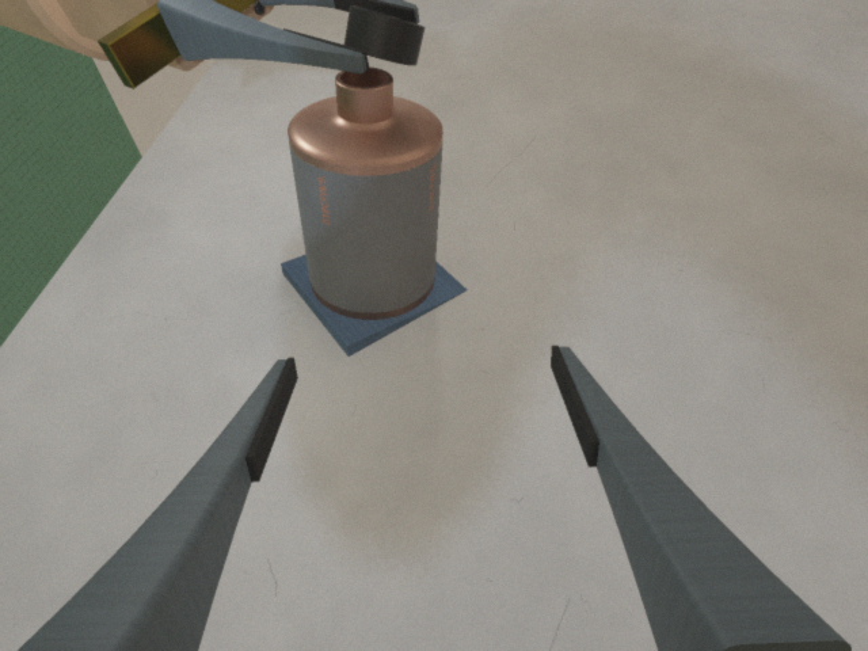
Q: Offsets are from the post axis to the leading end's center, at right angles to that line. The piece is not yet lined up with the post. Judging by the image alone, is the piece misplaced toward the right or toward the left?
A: Toward the right

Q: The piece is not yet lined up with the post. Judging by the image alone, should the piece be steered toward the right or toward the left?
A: Toward the left

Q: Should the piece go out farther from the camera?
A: No

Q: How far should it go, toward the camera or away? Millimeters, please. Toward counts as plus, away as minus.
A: +7.5 mm

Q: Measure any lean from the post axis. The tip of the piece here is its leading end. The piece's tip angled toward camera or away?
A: toward

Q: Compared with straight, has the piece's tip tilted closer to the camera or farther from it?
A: Closer to the camera.

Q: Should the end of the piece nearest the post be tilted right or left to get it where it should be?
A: right

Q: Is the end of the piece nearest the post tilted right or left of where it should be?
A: left
